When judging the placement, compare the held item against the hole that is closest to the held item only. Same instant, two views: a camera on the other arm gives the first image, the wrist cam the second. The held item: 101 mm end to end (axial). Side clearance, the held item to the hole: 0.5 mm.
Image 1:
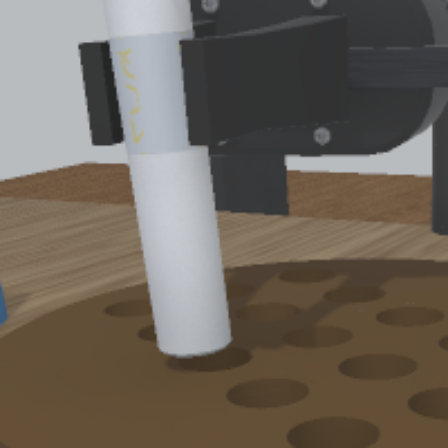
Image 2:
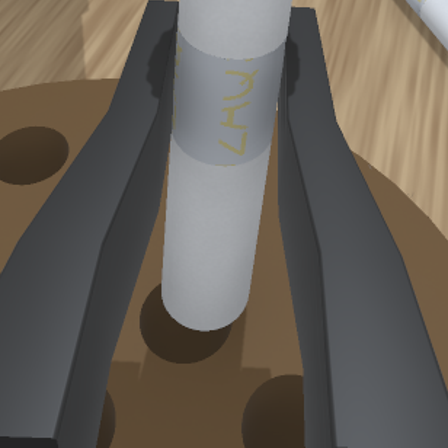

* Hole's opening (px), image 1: [215, 358]
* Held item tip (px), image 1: [195, 346]
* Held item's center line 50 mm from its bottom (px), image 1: [167, 148]
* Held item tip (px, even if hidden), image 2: [205, 290]
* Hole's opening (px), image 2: [186, 316]
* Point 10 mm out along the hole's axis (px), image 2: [187, 288]
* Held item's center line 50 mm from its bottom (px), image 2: [222, 125]
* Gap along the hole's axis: 4.4 mm
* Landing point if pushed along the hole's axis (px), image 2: [204, 303]
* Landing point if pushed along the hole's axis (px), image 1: [197, 362]
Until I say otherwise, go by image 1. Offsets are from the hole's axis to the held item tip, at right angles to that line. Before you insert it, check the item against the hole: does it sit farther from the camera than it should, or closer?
Closer
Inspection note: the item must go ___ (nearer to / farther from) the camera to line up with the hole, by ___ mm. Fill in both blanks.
Farther from, 1.5 mm
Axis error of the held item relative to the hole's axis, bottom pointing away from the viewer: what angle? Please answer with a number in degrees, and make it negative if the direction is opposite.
-1
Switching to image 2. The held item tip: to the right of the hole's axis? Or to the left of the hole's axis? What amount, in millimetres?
Right, 3.9 mm
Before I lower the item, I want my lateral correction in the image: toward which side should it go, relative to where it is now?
The left.
